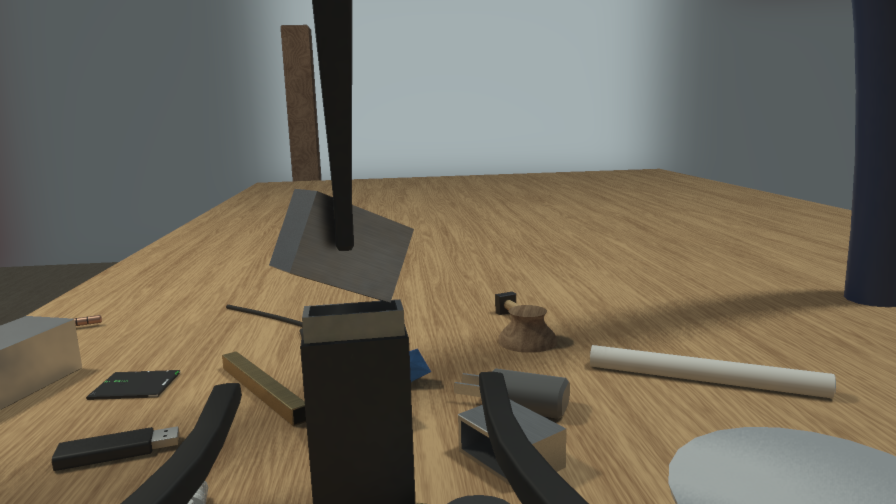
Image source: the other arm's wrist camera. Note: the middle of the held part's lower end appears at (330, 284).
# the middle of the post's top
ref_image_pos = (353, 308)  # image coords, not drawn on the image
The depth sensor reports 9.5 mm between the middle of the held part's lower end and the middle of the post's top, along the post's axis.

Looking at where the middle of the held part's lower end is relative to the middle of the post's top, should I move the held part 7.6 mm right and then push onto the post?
Not yet. Tilt the held part's upper end 22° left and 14° toward the camera, pivoting on its leading end. Roll it 26° clockwise, as seen from its upper end. Then make that move, and push it straight on.
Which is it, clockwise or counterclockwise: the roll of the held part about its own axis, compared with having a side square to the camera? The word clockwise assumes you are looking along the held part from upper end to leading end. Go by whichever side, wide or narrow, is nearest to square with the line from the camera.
counterclockwise
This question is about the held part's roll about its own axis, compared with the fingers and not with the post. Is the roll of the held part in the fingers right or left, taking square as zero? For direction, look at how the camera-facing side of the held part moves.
right
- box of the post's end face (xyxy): [301, 299, 403, 317]
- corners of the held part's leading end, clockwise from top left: (268, 265), (365, 294), (390, 303), (289, 273)
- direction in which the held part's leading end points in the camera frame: [-0.30, 0.95, -0.08]
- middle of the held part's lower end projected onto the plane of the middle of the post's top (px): (332, 309)
